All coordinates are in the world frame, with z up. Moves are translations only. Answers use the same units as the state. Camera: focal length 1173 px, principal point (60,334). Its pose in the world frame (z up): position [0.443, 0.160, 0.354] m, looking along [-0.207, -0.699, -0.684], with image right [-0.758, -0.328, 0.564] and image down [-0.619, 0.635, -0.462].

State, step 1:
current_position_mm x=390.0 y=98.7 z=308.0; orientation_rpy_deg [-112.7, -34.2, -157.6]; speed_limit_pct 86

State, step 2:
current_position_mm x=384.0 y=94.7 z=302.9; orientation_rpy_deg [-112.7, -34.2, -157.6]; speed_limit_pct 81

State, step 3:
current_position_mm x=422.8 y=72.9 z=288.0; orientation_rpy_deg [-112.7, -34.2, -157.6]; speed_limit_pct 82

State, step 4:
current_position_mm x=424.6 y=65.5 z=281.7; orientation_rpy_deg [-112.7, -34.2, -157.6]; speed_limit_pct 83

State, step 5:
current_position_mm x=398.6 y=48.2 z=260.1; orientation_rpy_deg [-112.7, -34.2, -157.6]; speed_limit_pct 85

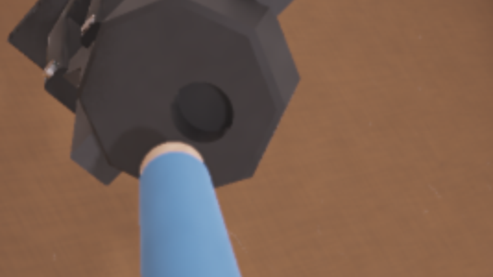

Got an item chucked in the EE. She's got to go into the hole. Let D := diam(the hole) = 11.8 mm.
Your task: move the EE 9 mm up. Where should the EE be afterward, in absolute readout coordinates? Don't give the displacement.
x=398.6 y=48.2 z=269.1
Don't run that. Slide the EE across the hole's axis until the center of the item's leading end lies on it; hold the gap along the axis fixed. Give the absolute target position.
x=399.2 y=48.3 z=258.4
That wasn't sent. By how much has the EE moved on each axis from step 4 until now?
x=-26.0 y=-17.3 z=-21.6
